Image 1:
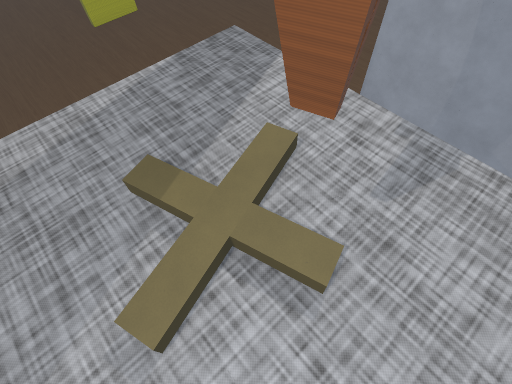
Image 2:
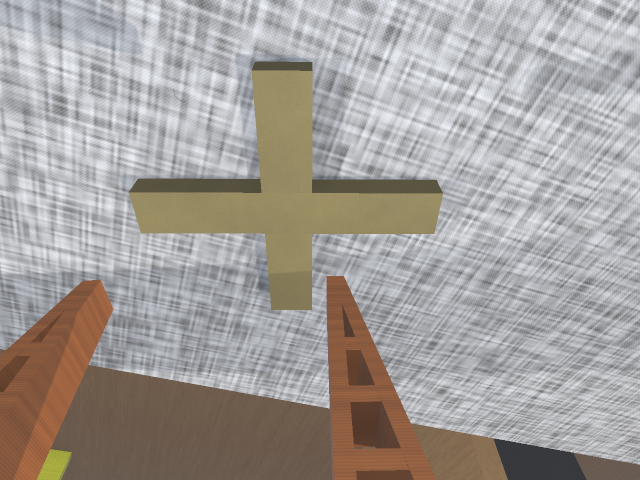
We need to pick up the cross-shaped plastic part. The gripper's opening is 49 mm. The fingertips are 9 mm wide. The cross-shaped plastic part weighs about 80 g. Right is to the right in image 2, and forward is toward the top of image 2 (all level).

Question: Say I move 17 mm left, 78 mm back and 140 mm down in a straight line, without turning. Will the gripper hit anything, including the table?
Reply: Yes.
